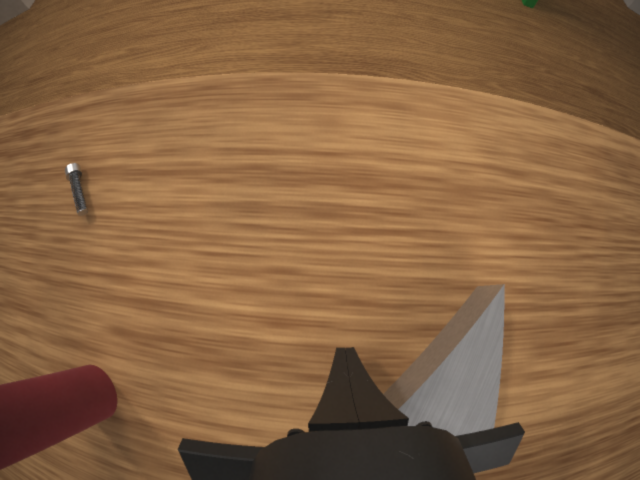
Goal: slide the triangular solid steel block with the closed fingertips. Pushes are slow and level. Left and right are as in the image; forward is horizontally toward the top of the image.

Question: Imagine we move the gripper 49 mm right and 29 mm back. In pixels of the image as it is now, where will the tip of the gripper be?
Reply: (441, 404)

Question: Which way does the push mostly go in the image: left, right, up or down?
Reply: right

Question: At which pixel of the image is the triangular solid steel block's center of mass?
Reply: (451, 386)

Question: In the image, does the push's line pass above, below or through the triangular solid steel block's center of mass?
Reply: Below it

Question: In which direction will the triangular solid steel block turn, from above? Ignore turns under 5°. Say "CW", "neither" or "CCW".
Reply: CCW

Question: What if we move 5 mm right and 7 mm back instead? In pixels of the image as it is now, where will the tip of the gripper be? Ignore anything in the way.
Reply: (355, 367)

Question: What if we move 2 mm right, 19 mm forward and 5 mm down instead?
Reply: (348, 313)
